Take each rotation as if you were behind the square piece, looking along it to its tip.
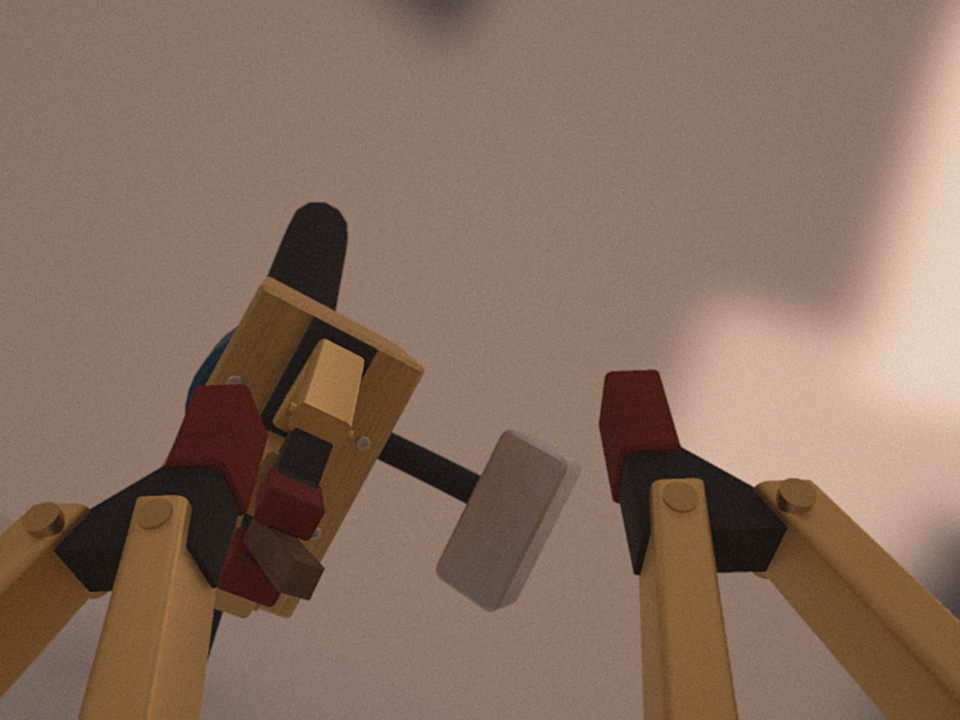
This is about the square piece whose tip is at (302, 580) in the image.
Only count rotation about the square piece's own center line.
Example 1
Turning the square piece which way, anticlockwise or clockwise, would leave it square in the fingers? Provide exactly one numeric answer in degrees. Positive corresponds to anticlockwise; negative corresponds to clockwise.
-1.7
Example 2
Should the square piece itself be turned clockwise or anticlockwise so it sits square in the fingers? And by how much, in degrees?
Clockwise, 1.7 degrees
